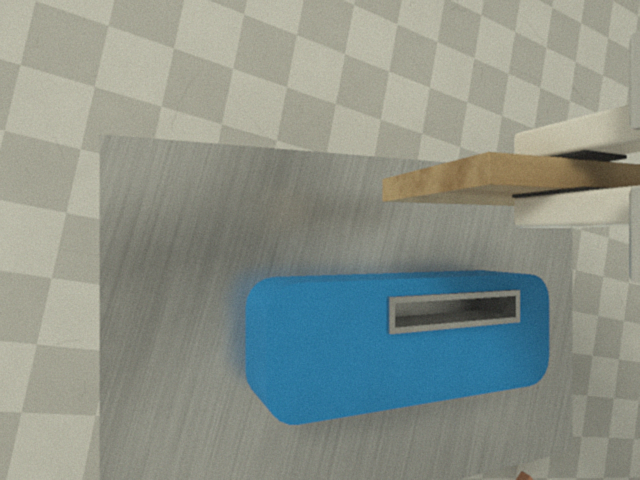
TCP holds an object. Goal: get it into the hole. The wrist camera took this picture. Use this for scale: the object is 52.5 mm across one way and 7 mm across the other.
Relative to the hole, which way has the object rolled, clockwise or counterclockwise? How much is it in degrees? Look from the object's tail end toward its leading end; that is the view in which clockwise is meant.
0.0 degrees
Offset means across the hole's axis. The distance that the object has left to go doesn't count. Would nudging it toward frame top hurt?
Yes
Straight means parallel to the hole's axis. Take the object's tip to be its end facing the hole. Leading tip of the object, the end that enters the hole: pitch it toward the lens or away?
Toward the lens
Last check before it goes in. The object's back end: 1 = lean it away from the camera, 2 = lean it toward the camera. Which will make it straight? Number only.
1
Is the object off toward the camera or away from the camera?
toward the camera
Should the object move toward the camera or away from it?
away
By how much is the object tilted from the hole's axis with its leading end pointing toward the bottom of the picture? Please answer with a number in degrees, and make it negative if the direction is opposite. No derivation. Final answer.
-0.2
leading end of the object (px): (453,193)
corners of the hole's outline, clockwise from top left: (394,303), (516,295), (516,317), (394,327)
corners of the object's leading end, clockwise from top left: (382,179), (515,186), (515,206), (382,201)
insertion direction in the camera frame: [-0.39, 0.00, 0.92]
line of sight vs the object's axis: 36.9 degrees
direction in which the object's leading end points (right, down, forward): [-0.35, 0.00, 0.94]
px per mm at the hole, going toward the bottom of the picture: 2.8
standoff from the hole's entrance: 9.3 mm
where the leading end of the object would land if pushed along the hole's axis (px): (435,195)
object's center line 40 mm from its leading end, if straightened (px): (558,178)
